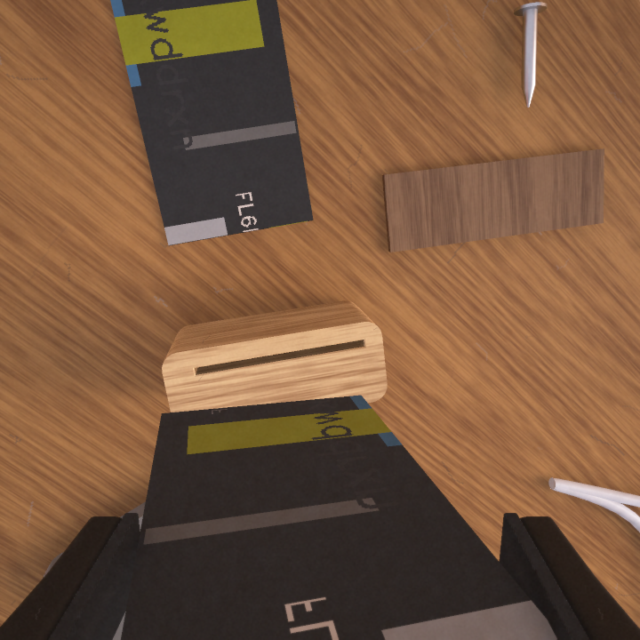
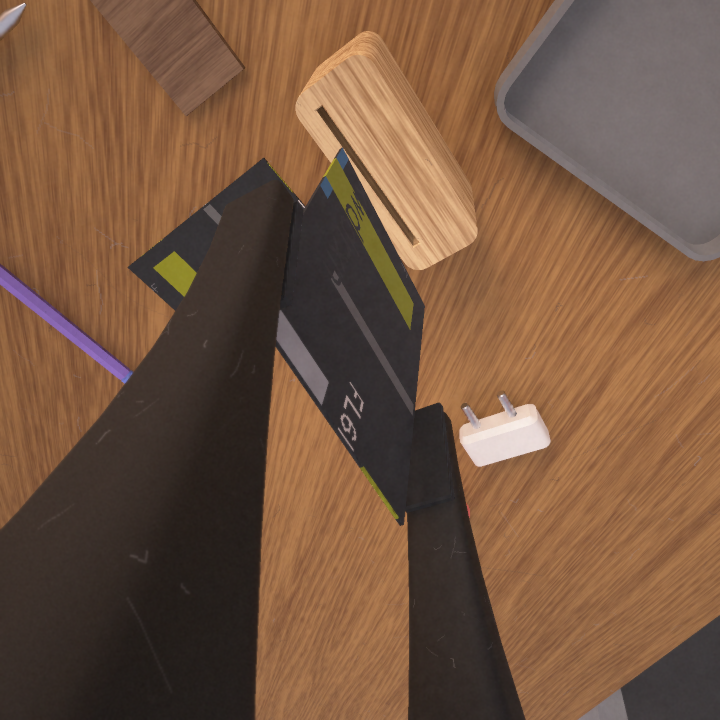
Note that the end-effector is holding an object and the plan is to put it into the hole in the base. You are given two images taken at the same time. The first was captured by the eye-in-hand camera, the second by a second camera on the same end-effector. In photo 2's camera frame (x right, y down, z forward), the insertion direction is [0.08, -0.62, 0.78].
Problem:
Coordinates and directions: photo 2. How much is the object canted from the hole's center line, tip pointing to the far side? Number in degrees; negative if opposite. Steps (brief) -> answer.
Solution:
If it were straight, the object would be seen about 27° from end-on
It's seen about 24° from end-on
Its rear end leans 27 - 24 = 3° to the near side, so its tip points to the far side
Answer: 3
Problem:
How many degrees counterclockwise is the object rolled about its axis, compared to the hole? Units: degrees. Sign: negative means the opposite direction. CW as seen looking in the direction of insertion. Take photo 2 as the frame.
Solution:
-7
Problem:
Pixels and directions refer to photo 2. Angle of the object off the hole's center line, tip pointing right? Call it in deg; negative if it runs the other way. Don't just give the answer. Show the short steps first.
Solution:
Tip at [385, 232]
50 mm back along its center line: [362, 321]
If it were straight, that would be at [372, 334]
The difference has a component of 12.0 px left
At about 4.43 px/mm, that's 12.0 / 4.43 = 2.7 mm
Its rear end leans asin(2.7 / 50) = 3° that way, so its tip points right
Answer: 3
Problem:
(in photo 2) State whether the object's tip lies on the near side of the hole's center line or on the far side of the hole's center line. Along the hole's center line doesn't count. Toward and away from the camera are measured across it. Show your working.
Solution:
Photo 2: tip at [385, 232], hole at [370, 181]
Photo 1: tip at [265, 405], hole at [281, 357]
Let g be the gap along the axis, d the offset away from photo 2's camera, and s the offset to the right in photo 2
s ≈ 7.0 mm
In photo 2 it looks 13.2 mm out along the axis: 0.39 g + 0.92 d - 0.04 s = 13.2
In photo 1 it looks 11.6 mm out along the axis: 0.31 g - 0.7 d + 0.65 s = 11.6
Solving: g = 28.5 mm, d = 2.6 mm
Answer: Far side
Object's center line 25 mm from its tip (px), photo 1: [279, 446]
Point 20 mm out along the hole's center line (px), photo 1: [285, 378]
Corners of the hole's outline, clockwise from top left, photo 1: [194, 368], [363, 340], [364, 346], [195, 375]
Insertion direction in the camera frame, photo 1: [-0.15, -0.22, 0.96]
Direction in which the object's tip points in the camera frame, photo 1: [-0.23, -0.21, 0.95]
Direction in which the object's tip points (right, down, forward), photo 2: [0.13, -0.57, 0.81]
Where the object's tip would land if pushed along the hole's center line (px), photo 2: [390, 192]
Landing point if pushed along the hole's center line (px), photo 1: [262, 370]
